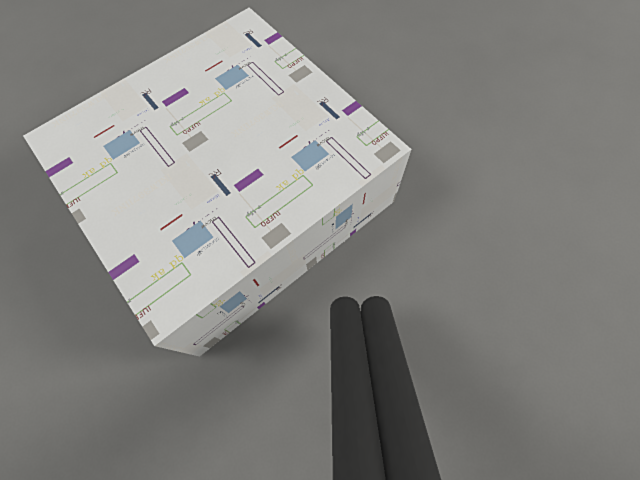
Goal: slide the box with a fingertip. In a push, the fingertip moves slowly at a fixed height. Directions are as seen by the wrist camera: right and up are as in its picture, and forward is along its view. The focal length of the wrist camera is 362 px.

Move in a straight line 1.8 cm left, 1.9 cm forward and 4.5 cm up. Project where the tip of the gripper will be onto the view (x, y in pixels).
(309, 195)

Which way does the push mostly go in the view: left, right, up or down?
up

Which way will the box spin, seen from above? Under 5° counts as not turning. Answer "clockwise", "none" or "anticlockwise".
anticlockwise

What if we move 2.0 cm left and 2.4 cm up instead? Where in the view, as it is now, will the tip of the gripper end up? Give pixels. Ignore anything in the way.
(302, 247)

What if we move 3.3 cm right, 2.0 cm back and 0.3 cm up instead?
(479, 321)

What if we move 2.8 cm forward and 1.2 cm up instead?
(352, 274)
